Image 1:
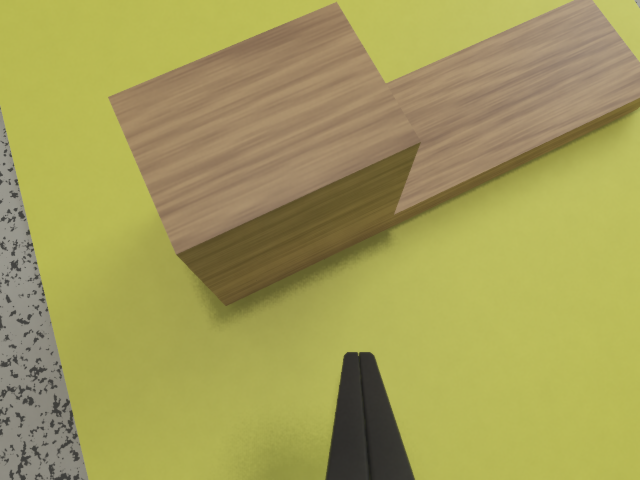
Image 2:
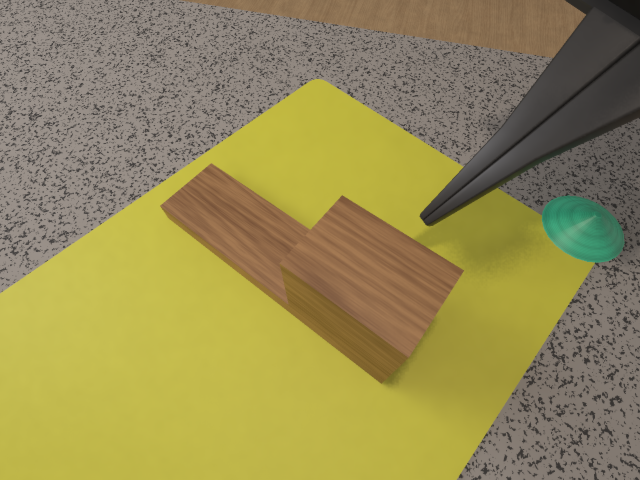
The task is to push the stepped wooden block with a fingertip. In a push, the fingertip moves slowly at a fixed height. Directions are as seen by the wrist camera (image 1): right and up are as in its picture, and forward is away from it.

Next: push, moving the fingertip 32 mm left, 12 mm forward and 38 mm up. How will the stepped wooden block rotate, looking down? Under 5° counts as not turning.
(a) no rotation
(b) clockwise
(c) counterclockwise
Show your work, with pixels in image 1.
The push goes from (358, 358) to (248, 222).
In image 1, it goes mostly up.
The center of mass is at (340, 154). Projected to the push's height, it's at (341, 148).
The push's line passes left of the center of mass.
Pushing up, left of the center of mass, turns it clockwise.
Answer: b
